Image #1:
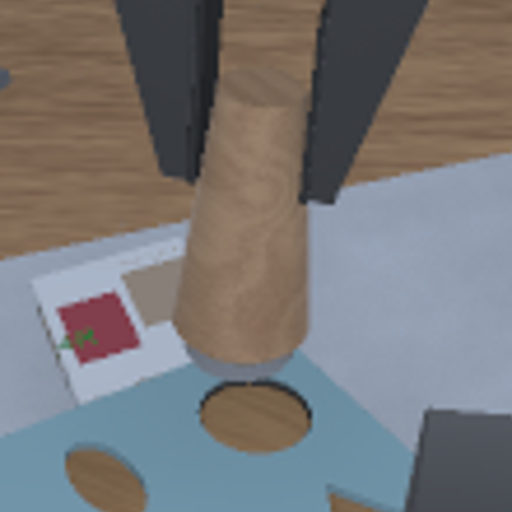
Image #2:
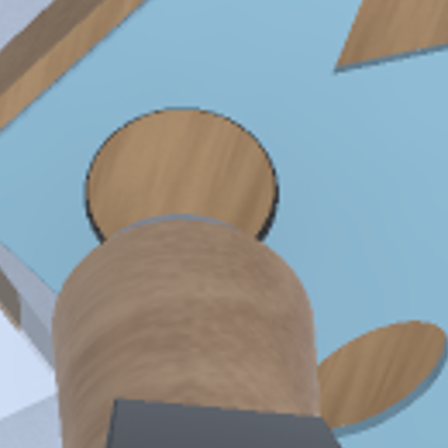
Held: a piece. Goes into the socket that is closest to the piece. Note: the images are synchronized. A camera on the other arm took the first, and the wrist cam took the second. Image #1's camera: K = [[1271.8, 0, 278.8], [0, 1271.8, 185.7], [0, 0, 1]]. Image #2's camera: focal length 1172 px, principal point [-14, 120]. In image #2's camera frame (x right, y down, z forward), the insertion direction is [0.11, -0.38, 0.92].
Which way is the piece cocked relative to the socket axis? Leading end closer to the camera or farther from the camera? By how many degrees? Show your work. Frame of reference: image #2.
If it were straight, the piece would be seen about 31° from end-on
It's seen about 31° from end-on
Its back end leans 31 - 31 = 0°
So: 0°
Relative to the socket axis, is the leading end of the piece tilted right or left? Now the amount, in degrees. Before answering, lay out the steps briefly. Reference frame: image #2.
Leading end at [178, 299]
10 mm back along its center line: [182, 347]
If it were straight, that would be at [182, 347]
The difference has a component of 0.0 px left
At about 9.31 px/mm, that's 0.0 / 9.31 = 0.0 mm
Its back end leans asin(0.0 / 10) = 0° that way
So: 0°
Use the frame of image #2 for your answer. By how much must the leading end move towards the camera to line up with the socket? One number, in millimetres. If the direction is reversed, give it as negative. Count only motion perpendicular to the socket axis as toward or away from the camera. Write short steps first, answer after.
Image #2: leading end at [178, 299], socket at [180, 197]
Image #1: leading end at [238, 346], socket at [255, 413]
Let g be the gap along the axis, d the offset away from image #2's camera, and s the offset to the right in image #2
s ≈ -1.2 mm
In image #2 it looks 11.9 mm out along the axis: 0.44 g + 0.9 d + 0.01 s = 11.9
In image #1 it looks 13.4 mm out along the axis: 0.75 g - 0.02 d - 0.66 s = 13.4
Solving: g = 16.9 mm, d = 5.0 mm
So: 5.0
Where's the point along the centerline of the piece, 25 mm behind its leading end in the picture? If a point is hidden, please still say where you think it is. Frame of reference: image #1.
[247, 249]
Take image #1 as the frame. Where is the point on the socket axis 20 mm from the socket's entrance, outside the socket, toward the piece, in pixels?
[263, 341]
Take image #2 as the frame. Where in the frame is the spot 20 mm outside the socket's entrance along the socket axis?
[187, 275]
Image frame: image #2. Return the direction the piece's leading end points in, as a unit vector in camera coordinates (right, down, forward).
[0.11, -0.38, 0.92]
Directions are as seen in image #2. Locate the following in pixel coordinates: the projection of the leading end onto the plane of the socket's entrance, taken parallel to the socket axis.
[173, 231]
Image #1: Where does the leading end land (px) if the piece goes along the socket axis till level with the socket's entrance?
[233, 408]
